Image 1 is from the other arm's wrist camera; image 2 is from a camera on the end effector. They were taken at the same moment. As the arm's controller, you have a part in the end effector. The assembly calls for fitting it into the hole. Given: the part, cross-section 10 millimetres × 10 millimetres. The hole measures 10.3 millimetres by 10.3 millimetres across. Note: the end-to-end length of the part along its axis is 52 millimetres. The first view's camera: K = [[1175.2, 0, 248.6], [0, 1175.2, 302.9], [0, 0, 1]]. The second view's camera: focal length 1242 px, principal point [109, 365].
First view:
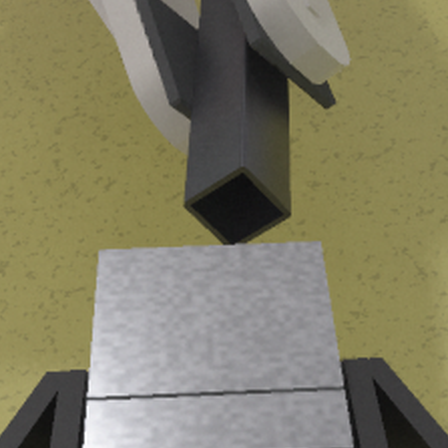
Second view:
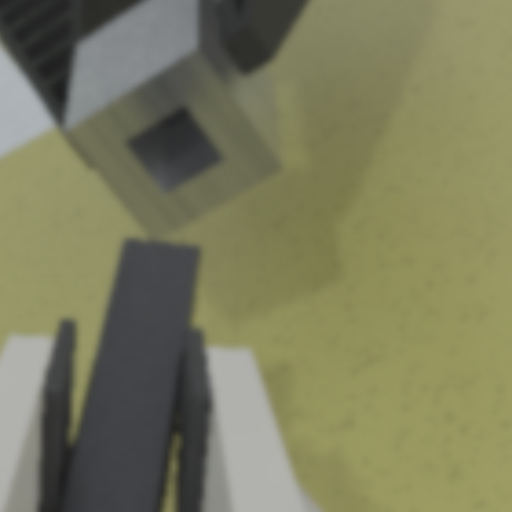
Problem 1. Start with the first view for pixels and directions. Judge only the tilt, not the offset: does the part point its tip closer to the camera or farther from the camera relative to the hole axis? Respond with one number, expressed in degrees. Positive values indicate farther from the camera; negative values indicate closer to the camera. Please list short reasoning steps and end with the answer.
Tip at [237, 209]
30 mm back along its center line: [241, 75]
If it were straight, that would be at [228, 88]
The difference has a component of 12.2 px closer to the camera
At about 6.17 px/mm, that's 12.2 / 6.17 = 2.0 mm
Its rear end leans asin(2.0 / 30) = 4° that way, so its tip points farther from the camera
So: 4
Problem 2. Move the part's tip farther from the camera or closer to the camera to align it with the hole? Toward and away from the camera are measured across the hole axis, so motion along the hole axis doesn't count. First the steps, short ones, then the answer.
The first view: tip at [237, 209], hole at [213, 328]
The second view: tip at [159, 274], hole at [174, 151]
Let g be the gap along the axis, d the offset away from the first view's camera, and s the offset to the right in the first view
s ≈ 3.5 mm
In the first view it looks 14.7 mm out along the axis: 0.66 g - 0.75 d + 0.02 s = 14.7
In the second view it looks 15.5 mm out along the axis: 0.49 g + 0.73 d + 0.48 s = 15.5
Solving: g = 24.8 mm, d = 2.3 mm
So: Closer
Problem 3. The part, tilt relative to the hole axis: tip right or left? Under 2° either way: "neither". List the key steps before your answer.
Tip at [237, 209]
30 mm back along its center line: [241, 75]
If it were straight, that would be at [228, 88]
The difference has a component of 13.8 px right
At about 6.97 px/mm, that's 13.8 / 6.97 = 2.0 mm
Its rear end leans asin(2.0 / 30) = 4° that way, so its tip points left
So: Left
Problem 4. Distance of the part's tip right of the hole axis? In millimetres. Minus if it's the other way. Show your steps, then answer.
Tip at [237, 209], hole at [213, 328]
Gap along the axis ≈ 24.8 mm
Pushed straight in, it lands at [247, 343]
Its miss has a component of 32.5 px right
Scale that way ≈ 9.28 px/mm
Offset = 32.5 / 9.28 = 3.5 mm
So: 3.5
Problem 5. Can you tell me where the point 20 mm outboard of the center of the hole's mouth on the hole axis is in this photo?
[209, 218]
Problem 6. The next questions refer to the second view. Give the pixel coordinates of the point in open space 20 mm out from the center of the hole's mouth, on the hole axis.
[173, 228]
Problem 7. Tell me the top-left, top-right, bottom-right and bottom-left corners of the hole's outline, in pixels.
[123, 142], [185, 104], [225, 159], [164, 194]
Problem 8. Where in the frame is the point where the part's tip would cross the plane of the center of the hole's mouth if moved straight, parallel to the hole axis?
[162, 175]
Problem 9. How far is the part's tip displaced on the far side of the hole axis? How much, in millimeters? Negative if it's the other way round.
3.9
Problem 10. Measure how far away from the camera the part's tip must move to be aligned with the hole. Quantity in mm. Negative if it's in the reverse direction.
-3.9
